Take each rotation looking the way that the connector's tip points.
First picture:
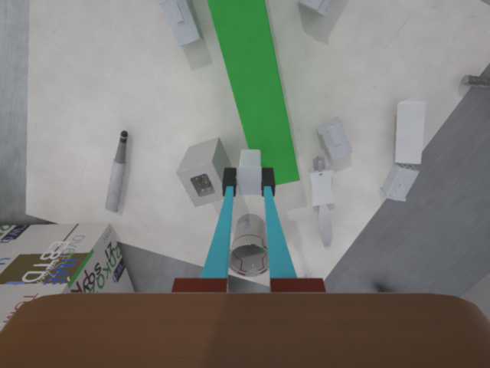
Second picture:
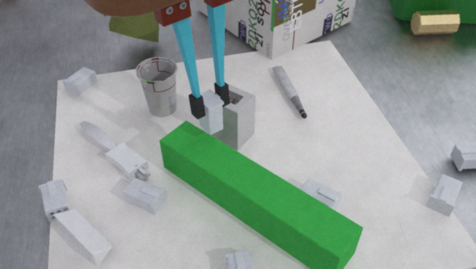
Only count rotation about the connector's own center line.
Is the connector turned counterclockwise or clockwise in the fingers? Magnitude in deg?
0°
